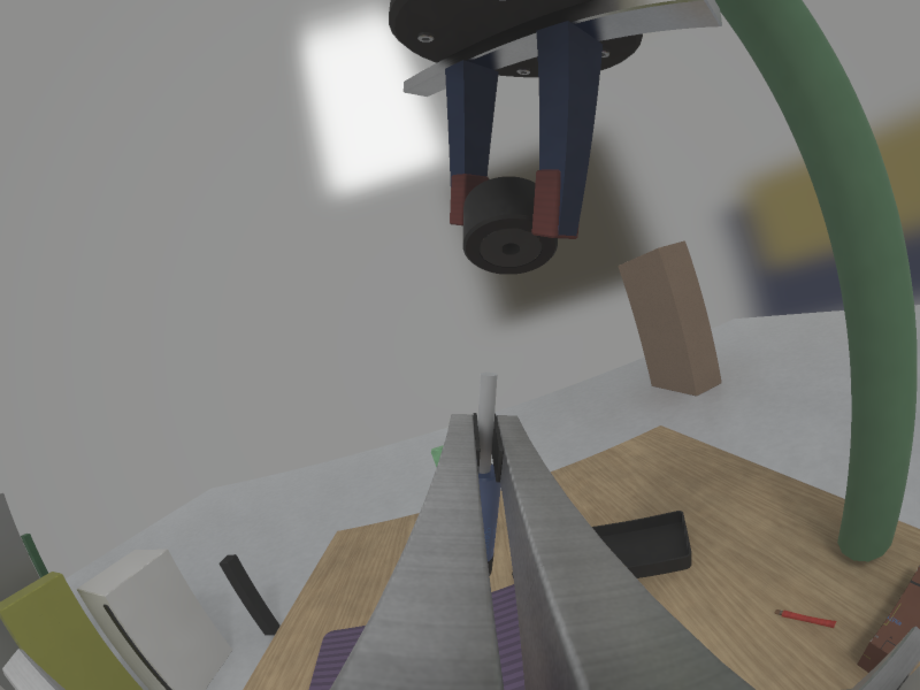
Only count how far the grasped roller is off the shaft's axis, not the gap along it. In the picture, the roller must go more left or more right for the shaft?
More left
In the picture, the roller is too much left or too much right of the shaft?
Too much right
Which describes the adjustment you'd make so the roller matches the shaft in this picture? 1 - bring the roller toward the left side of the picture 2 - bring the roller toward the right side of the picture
1
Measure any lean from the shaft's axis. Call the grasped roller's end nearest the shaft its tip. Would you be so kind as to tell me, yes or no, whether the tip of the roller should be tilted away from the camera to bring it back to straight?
Yes
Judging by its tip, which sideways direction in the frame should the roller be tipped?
Left
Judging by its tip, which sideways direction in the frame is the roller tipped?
Right
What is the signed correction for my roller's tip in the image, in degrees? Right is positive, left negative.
-4°
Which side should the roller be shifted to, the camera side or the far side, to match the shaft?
The camera side, 2.3 mm.
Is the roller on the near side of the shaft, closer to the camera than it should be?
No
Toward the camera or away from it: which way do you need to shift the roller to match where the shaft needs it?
Toward
